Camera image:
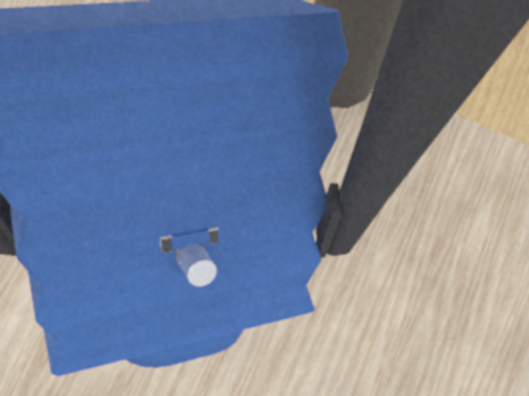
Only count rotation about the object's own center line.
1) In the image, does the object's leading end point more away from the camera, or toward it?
away

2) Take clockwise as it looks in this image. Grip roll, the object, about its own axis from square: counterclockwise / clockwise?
counterclockwise

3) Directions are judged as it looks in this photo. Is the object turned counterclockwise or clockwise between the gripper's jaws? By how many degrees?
counterclockwise, 21 deg

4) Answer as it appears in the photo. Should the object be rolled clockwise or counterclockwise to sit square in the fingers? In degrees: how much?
clockwise, 21 deg
